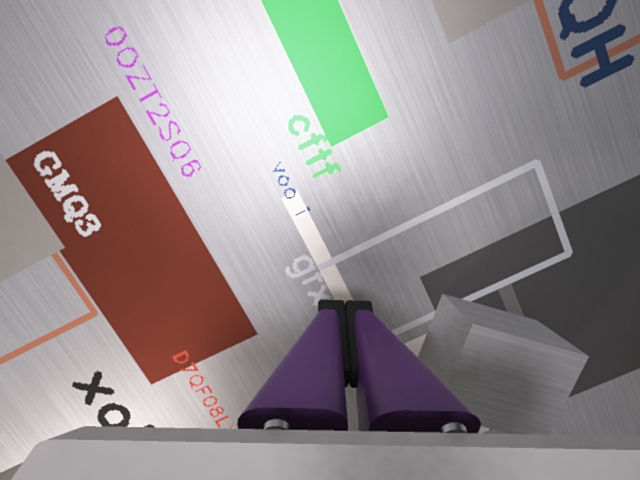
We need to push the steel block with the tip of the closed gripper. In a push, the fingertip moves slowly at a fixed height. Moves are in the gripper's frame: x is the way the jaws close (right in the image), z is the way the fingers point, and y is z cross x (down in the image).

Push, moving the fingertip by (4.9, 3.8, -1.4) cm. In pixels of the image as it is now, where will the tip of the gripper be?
(469, 410)

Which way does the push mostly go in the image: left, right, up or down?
right

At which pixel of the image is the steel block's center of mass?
(490, 363)

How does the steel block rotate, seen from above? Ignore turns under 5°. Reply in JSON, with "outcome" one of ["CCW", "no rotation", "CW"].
{"outcome": "CCW"}

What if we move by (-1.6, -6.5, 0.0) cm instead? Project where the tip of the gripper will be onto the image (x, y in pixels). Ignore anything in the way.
(298, 114)

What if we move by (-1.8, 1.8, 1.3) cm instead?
(296, 316)
